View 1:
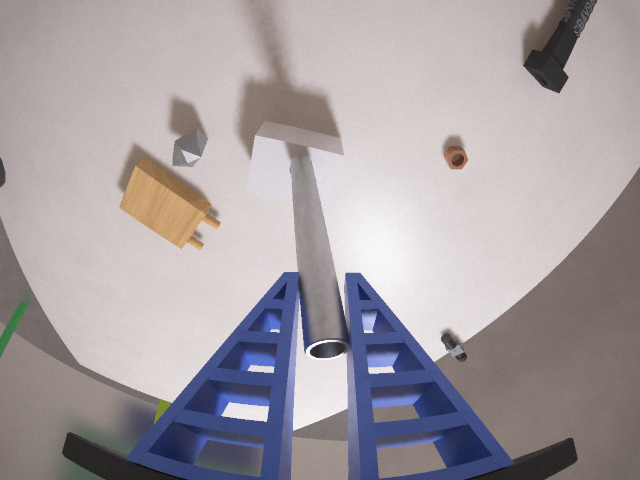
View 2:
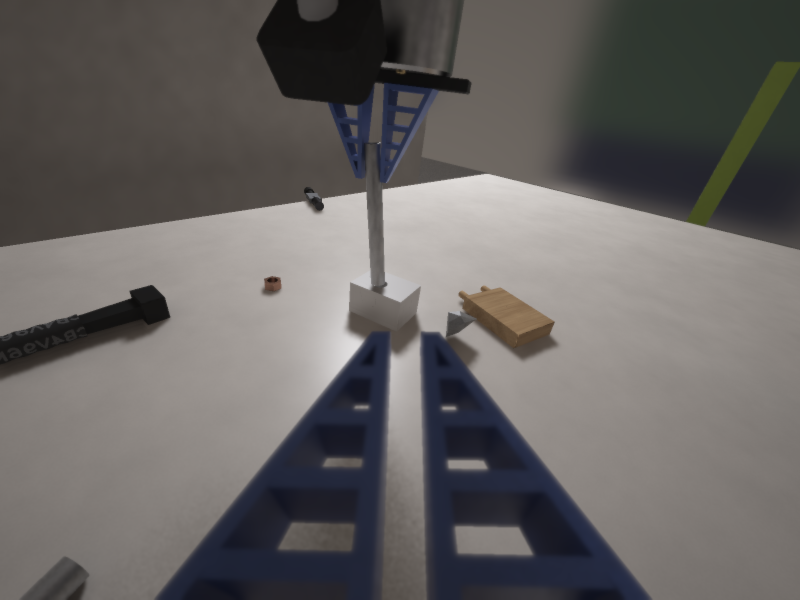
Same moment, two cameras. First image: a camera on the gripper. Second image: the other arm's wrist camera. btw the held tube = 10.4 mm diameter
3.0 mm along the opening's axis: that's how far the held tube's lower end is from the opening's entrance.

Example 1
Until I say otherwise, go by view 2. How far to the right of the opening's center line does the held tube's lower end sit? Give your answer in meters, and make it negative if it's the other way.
-0.0017
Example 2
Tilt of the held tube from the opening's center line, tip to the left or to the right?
Right
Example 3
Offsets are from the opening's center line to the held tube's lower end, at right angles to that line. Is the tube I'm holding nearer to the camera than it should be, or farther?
It's nearer than it should be.
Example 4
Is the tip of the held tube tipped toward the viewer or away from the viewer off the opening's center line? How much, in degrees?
2 degrees toward
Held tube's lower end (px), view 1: (301, 164)
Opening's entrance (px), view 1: (301, 170)
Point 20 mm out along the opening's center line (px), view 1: (298, 189)
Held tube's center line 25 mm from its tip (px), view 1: (304, 189)
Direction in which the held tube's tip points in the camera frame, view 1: [-0.10, -0.64, 0.76]
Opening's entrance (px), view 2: (380, 283)
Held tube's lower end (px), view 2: (378, 282)
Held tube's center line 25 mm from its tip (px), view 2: (376, 251)
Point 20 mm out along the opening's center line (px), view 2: (382, 259)
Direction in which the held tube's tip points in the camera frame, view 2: [0.01, 0.88, 0.48]
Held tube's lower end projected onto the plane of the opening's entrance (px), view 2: (377, 286)
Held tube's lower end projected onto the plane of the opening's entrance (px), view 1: (301, 161)
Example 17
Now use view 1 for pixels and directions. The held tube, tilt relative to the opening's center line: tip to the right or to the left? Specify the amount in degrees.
7 degrees left
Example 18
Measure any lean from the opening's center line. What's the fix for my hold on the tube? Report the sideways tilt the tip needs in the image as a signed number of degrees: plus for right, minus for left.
7°
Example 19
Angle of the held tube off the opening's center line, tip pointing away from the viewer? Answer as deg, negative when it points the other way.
1
